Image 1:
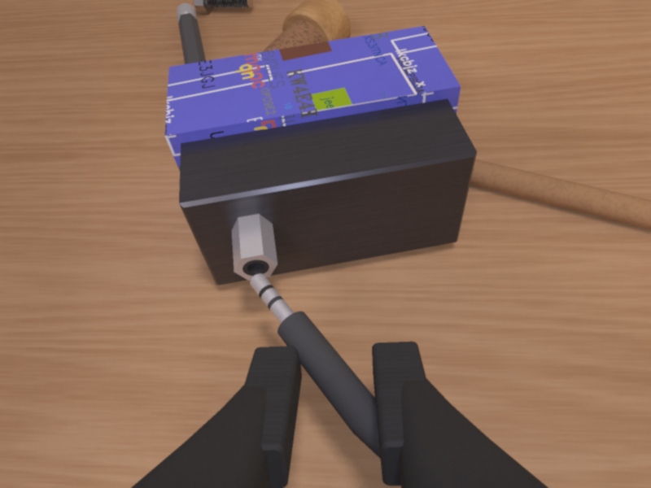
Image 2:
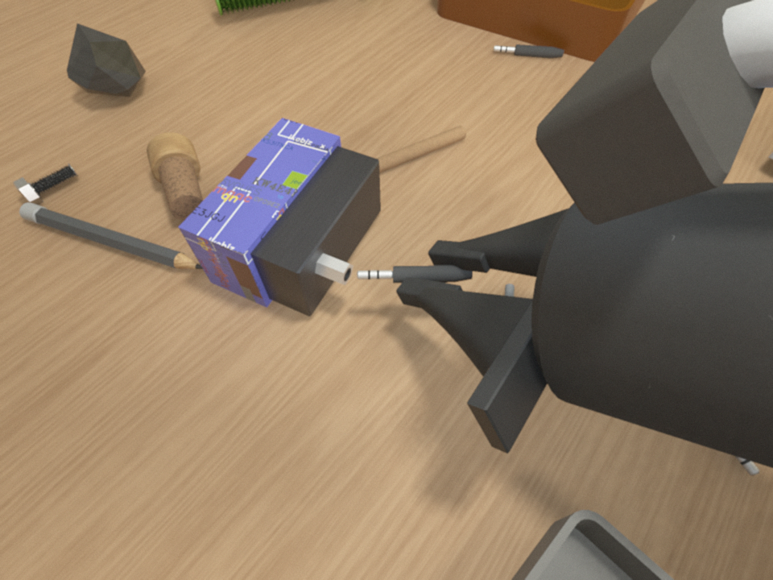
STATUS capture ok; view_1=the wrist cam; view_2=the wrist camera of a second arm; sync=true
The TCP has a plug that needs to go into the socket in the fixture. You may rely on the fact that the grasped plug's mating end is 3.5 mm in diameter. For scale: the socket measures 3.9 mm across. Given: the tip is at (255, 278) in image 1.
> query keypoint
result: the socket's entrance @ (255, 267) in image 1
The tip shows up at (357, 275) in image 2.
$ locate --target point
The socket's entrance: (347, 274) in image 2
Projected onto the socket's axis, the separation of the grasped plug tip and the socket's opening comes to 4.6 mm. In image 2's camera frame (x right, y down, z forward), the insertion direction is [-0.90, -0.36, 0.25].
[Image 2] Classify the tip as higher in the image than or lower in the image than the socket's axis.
higher
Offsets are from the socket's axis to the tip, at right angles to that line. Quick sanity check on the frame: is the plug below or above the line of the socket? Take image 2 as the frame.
Above
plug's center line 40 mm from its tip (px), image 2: (459, 273)
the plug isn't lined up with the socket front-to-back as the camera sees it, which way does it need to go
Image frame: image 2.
back, away from the camera
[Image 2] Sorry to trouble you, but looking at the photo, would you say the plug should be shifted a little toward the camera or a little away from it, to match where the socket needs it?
away
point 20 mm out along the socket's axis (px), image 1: (263, 348)
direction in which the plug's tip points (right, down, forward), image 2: [-1.00, 0.01, 0.01]
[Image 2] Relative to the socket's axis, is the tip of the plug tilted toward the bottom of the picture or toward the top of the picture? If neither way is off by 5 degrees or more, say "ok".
down
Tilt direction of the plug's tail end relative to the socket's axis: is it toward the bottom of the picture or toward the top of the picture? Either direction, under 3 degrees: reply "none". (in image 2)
up
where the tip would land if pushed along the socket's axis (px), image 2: (347, 270)
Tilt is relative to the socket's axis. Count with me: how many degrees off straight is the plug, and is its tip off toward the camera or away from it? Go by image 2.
14 degrees, toward the camera.
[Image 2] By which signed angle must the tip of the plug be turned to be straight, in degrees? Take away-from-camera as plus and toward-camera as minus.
+14°
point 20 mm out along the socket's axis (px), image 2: (392, 292)
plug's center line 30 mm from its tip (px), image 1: (340, 385)
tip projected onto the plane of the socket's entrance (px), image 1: (254, 261)
